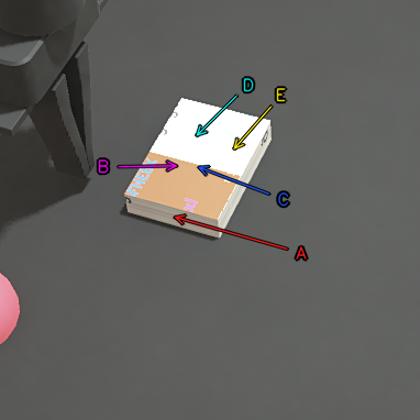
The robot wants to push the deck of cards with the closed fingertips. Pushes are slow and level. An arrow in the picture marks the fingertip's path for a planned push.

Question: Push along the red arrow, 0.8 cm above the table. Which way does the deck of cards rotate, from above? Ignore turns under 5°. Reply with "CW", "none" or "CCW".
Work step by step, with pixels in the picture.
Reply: The push goes from [287, 248] to [175, 217].
In the picture, it goes mostly left.
The center of mass is at [200, 165].
The push's line passes below the center of mass.
Pushing left, below the center of mass, turns it clockwise.
Answer: CW
